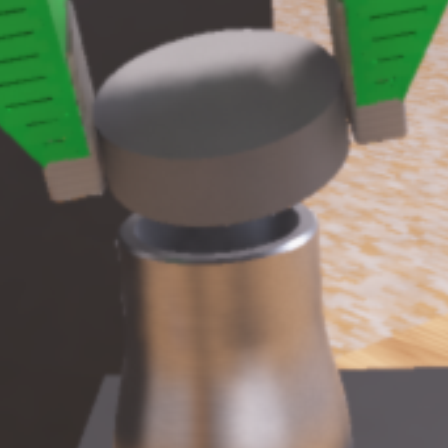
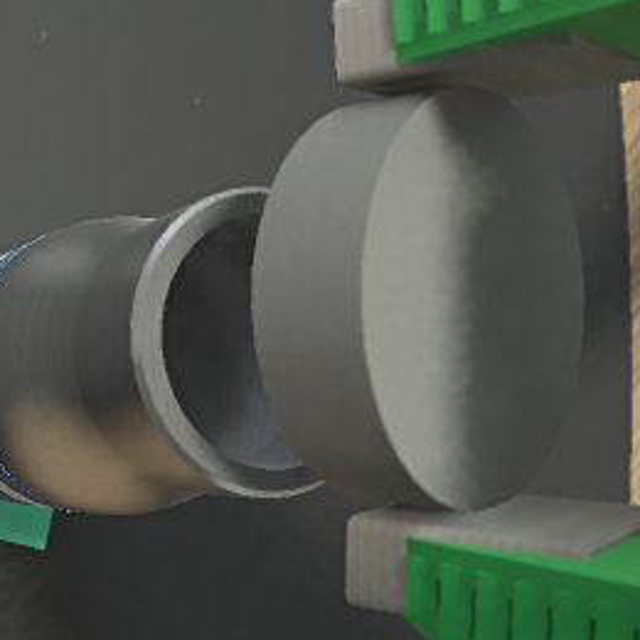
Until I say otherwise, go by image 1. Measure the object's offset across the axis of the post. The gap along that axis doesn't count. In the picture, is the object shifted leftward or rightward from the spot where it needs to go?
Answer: It's shifted rightward.
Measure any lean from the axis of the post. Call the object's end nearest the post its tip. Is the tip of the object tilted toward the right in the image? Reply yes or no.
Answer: yes
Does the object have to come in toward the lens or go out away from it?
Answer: out
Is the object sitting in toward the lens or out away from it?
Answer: in
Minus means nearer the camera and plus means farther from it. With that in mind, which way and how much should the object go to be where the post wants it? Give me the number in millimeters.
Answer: +4.7 mm
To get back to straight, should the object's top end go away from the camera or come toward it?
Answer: Away
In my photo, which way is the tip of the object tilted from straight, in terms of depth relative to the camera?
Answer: Away from the camera
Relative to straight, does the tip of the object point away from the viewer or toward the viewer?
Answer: away
